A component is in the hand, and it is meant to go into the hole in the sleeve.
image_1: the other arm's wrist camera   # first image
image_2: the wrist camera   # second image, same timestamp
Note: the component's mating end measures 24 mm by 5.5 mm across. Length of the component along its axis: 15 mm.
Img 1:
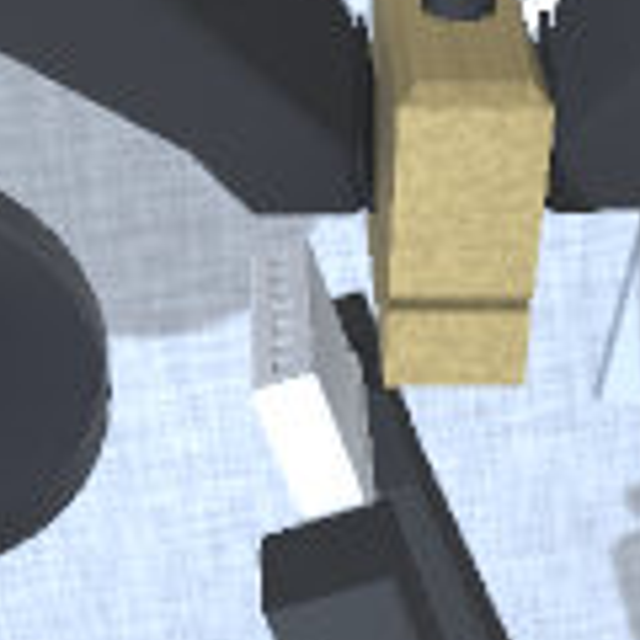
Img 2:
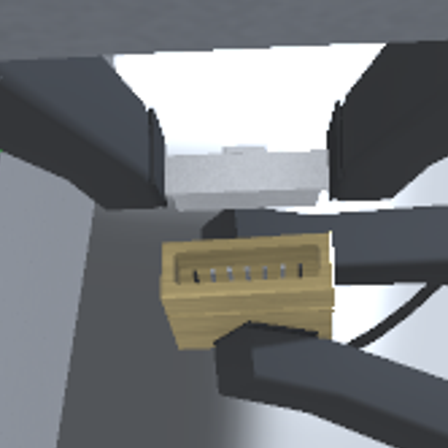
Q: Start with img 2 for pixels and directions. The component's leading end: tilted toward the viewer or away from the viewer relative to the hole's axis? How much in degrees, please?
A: 20.0° away

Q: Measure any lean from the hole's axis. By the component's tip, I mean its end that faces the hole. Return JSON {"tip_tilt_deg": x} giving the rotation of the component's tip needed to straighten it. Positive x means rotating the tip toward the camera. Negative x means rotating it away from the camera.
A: {"tip_tilt_deg": 20.0}

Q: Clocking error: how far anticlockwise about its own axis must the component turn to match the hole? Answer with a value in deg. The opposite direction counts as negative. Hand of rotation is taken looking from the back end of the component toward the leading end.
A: 0.5

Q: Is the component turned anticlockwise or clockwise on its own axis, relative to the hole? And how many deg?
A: 0.5° clockwise

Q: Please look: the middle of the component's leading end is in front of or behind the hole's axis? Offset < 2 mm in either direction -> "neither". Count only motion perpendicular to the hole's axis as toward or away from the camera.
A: behind

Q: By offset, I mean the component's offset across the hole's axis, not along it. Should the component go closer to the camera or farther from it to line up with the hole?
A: Closer

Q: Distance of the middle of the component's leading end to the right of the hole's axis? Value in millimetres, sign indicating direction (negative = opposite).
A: 1.7

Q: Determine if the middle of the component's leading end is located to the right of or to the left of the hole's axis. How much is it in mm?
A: 1.7 mm right

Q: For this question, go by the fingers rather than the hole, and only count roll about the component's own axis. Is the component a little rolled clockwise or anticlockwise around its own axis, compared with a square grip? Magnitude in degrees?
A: 0.0°
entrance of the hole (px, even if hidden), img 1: (437, 291)
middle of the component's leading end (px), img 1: (280, 310)
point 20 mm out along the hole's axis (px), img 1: (423, 487)
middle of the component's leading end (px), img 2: (246, 193)
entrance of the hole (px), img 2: (246, 264)
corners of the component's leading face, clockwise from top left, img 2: (176, 179), (316, 174), (317, 206), (177, 211)
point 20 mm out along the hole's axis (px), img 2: (237, 200)
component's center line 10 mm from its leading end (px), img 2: (246, 179)
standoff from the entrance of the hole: 1.6 mm
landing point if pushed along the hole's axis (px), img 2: (247, 198)
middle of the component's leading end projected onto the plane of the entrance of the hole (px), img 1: (280, 293)
